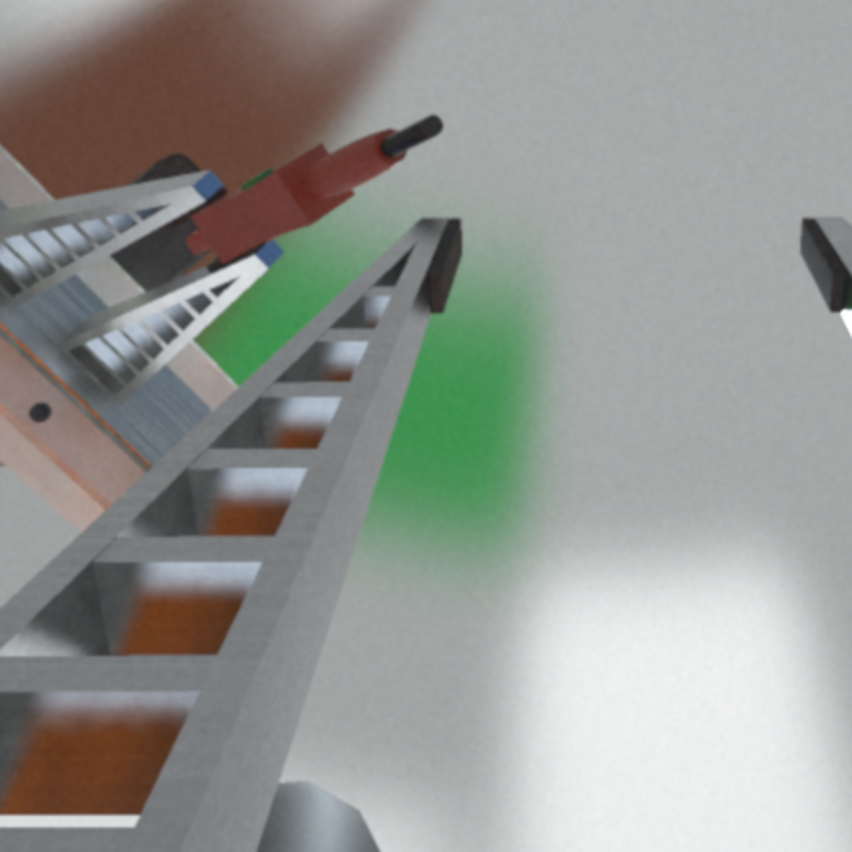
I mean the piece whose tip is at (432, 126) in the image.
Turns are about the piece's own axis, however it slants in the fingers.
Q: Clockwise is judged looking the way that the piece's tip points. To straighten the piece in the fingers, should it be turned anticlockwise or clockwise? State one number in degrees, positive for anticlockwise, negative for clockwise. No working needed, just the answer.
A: -9.6
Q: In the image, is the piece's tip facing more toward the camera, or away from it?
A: toward
